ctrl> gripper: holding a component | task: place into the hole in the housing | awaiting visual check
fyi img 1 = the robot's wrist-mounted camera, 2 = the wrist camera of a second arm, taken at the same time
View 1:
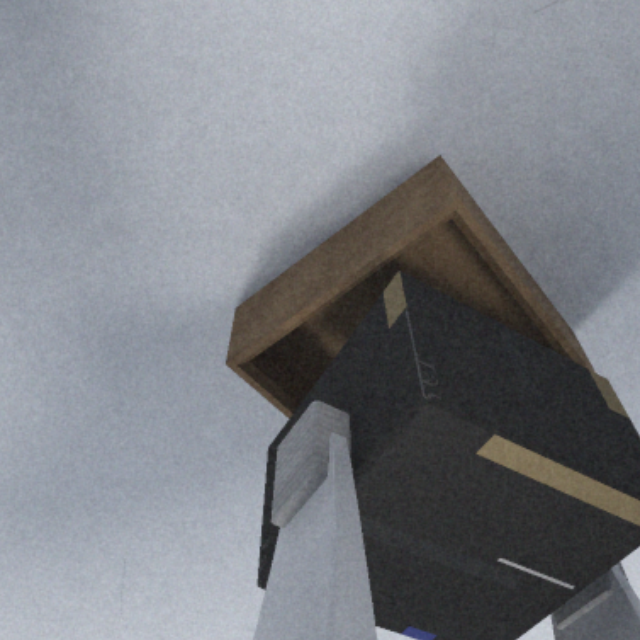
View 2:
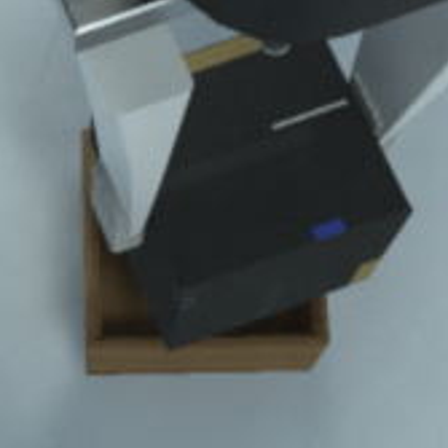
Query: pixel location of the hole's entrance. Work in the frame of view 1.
(419, 377)
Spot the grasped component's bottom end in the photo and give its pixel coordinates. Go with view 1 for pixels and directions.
(431, 411)
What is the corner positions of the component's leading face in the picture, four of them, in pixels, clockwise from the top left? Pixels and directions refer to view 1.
(400, 273), (599, 377), (455, 516), (273, 443)
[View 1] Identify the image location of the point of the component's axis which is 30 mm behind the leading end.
(453, 513)
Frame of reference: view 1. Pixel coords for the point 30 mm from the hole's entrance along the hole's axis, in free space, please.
(437, 469)
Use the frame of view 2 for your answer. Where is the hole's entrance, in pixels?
(202, 232)
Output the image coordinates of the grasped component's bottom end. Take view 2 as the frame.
(225, 224)
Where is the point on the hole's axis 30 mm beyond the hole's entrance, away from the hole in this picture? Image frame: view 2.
(217, 178)
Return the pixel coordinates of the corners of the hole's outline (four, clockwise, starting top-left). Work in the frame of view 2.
(96, 141), (300, 137), (314, 329), (101, 333)
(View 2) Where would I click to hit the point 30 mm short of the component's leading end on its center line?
(243, 167)
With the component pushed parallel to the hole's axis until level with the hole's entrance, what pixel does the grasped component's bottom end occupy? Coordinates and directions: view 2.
(222, 236)
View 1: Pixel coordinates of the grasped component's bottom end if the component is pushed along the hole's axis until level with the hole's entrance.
(427, 392)
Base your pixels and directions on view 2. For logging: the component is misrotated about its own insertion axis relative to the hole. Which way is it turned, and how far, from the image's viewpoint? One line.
counterclockwise 20 degrees
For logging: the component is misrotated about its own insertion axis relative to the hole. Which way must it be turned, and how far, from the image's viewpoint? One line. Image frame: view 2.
clockwise 20 degrees
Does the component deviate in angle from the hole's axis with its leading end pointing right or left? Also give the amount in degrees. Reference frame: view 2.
0°
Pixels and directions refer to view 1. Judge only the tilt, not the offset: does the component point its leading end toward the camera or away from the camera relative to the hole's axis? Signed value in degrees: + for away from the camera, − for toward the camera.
0
